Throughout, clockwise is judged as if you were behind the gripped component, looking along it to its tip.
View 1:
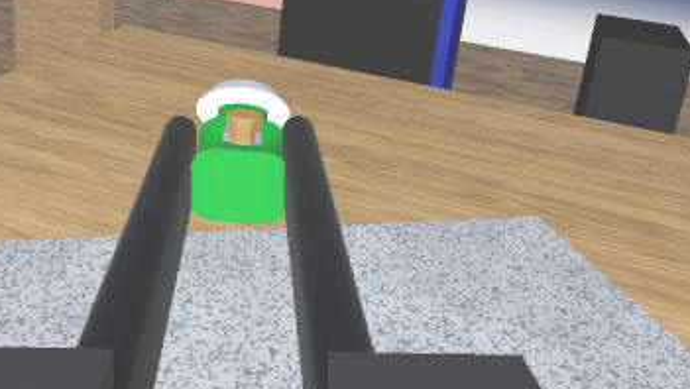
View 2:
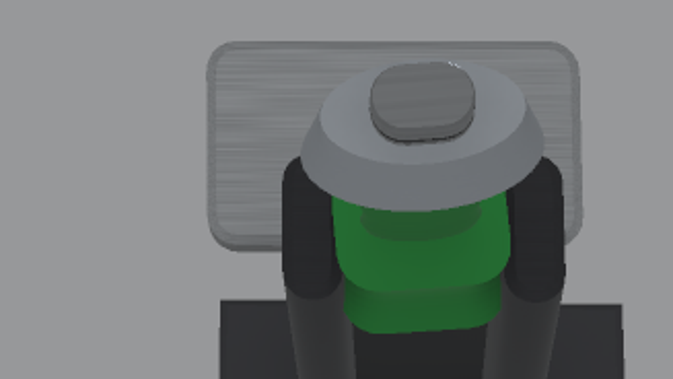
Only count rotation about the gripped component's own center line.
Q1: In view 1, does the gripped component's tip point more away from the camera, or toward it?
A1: Away
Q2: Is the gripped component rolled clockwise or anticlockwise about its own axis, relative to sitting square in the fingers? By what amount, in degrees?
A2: Clockwise, 5°
